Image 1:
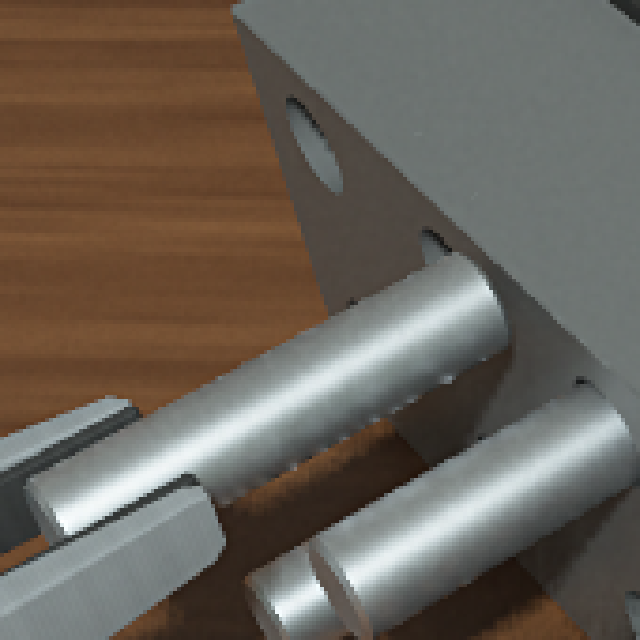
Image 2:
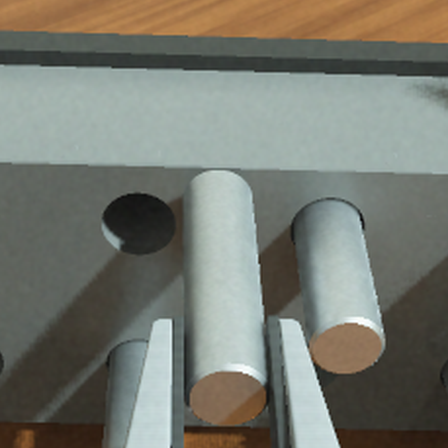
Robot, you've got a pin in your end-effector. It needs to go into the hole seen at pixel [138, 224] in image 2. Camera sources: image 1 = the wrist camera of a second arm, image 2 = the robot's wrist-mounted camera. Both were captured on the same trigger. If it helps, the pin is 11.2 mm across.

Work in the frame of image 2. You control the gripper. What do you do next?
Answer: Shift the pin 13 mm to the left and 7 mm further from the camera. Then push it straight in.
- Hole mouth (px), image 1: [450, 278]
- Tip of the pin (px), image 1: [484, 298]
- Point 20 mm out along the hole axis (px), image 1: [279, 370]
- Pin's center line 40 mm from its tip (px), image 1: [114, 500]
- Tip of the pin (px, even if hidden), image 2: [217, 197]
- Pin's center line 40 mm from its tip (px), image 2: [226, 366]
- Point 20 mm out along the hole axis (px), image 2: [134, 300]
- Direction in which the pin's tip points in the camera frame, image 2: [-0.01, -0.69, 0.73]
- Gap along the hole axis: 2 mm
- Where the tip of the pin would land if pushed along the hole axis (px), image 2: [217, 191]
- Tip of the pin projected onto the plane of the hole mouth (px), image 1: [499, 290]
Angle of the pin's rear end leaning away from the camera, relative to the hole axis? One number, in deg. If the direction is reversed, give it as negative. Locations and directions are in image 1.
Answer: -0.4
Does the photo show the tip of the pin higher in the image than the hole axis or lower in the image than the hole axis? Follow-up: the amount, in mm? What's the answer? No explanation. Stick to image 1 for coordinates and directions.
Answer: Lower, 3 mm
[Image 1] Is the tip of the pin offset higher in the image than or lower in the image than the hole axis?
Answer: Lower
